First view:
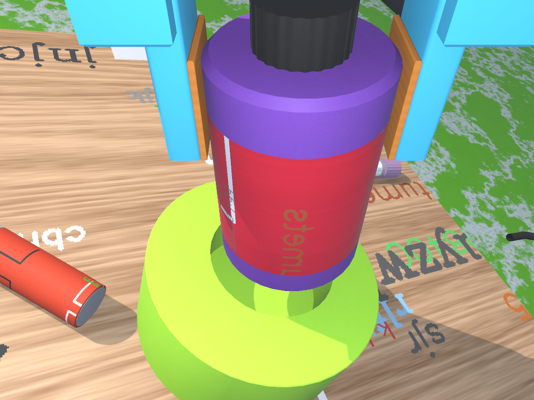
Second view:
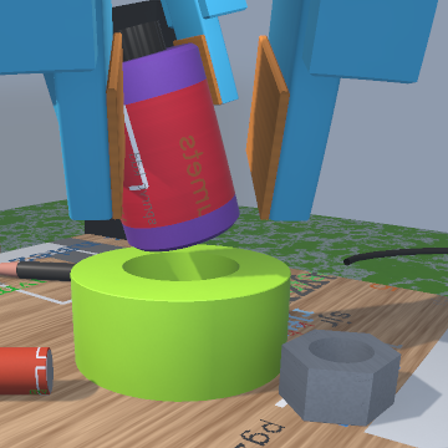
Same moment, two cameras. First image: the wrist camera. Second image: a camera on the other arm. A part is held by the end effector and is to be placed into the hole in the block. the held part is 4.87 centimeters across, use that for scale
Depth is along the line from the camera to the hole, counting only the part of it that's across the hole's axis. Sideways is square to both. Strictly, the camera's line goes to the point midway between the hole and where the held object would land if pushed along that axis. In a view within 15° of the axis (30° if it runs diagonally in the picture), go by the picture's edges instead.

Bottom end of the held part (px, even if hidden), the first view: (289, 235)
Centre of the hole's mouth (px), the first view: (273, 257)
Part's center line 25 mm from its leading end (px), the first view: (292, 188)
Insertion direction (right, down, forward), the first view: [-0.29, 0.66, 0.69]
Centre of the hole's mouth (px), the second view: (180, 265)
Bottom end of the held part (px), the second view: (184, 228)
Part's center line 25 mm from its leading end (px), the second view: (169, 173)
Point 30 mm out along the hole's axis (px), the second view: (180, 195)
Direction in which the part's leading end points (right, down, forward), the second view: [0.27, 0.89, 0.38]
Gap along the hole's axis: 15.8 mm
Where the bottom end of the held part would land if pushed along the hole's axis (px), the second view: (184, 265)
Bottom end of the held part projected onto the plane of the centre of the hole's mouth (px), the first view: (276, 260)
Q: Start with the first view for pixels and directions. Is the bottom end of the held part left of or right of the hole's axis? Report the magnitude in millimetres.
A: 1.5 mm right
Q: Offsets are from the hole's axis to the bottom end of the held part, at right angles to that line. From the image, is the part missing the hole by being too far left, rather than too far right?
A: No
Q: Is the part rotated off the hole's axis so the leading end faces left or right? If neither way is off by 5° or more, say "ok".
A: Right
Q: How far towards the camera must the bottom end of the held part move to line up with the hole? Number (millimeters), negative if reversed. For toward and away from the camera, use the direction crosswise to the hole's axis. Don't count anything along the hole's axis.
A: -0.3
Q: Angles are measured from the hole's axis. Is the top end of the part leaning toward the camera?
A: Yes
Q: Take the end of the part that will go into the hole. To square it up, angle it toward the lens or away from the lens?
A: Toward the lens
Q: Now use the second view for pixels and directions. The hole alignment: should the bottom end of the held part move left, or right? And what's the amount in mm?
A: 1.5 mm left
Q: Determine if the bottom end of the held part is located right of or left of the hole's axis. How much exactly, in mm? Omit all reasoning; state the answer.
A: 1.5 mm right
